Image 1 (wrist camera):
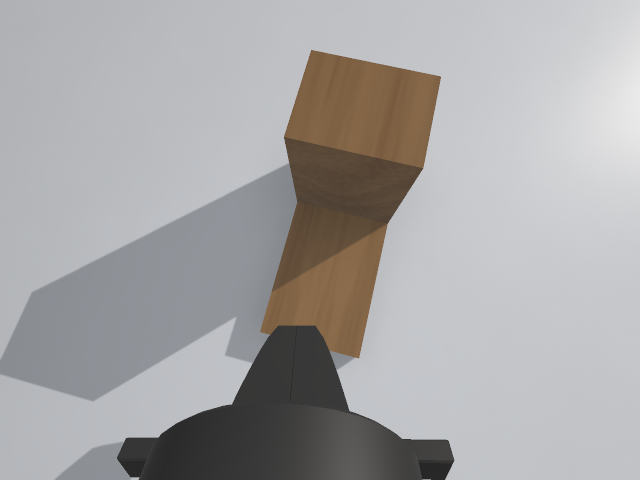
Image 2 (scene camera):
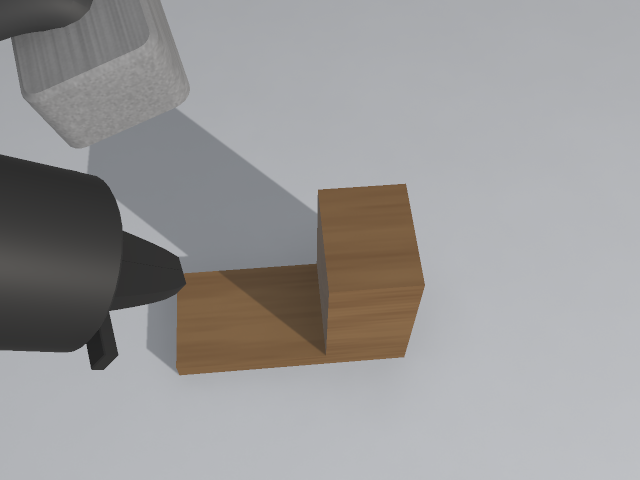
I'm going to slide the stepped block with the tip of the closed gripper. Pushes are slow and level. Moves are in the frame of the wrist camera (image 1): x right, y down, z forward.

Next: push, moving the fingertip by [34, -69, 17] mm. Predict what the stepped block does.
It slides, and turns counterclockwise by about 15° (seen from above).

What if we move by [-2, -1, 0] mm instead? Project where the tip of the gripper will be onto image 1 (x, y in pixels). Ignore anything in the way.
[293, 330]

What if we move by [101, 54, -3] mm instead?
[556, 472]

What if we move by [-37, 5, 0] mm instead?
[205, 345]

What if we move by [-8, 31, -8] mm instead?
[274, 421]

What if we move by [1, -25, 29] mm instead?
[302, 262]

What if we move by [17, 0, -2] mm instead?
[340, 332]

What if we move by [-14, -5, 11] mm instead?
[266, 313]
